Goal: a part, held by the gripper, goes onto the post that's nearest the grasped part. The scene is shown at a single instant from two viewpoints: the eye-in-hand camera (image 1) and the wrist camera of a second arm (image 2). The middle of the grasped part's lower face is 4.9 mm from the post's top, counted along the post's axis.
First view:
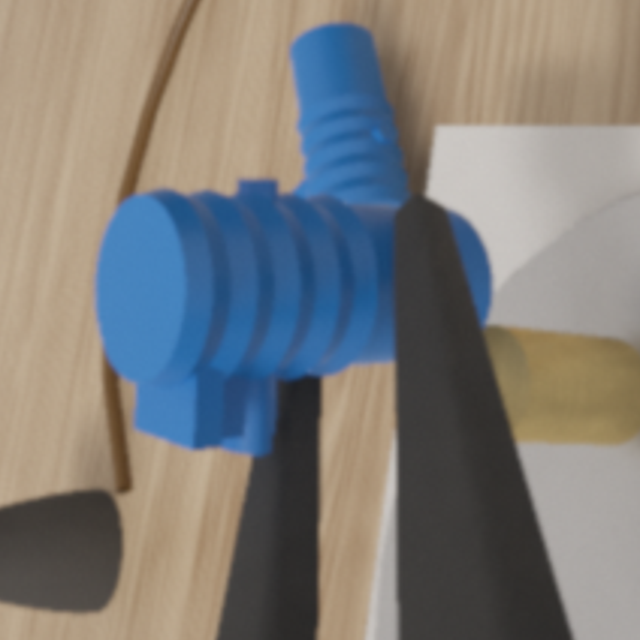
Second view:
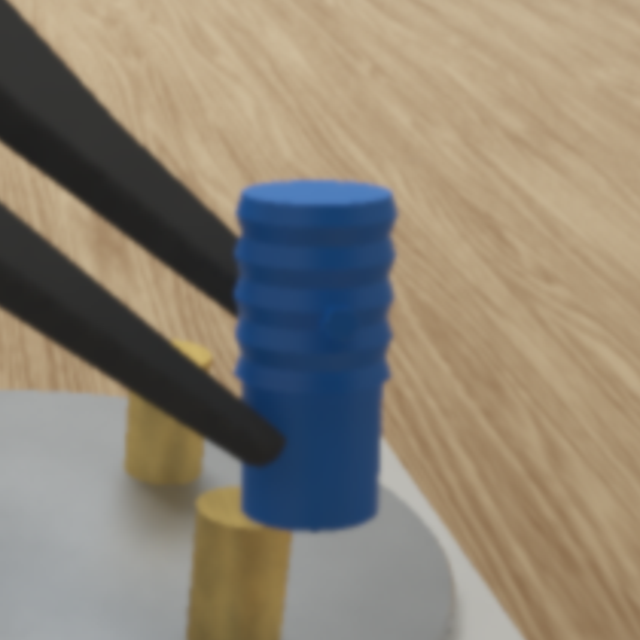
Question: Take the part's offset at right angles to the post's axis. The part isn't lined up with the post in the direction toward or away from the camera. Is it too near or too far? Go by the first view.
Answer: Too far
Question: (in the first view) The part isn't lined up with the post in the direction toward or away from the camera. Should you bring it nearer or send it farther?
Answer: Nearer
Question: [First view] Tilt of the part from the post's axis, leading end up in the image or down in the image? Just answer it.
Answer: up
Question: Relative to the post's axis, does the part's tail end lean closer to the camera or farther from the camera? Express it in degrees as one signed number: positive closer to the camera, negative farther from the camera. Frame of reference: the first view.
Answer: +3
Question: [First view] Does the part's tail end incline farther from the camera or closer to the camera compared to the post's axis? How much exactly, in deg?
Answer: closer, 3 degrees
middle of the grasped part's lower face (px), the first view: (440, 281)
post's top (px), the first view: (489, 382)
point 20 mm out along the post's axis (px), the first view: (366, 373)
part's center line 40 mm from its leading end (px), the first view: (177, 287)
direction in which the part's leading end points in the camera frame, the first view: [0.79, 0.08, 0.61]
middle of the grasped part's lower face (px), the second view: (309, 509)
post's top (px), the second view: (246, 506)
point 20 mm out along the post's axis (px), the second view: (258, 381)
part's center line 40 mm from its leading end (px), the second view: (316, 229)
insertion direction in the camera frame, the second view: [-0.07, 0.88, 0.47]
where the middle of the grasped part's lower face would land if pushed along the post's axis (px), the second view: (305, 540)
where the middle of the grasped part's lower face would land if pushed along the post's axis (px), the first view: (468, 285)
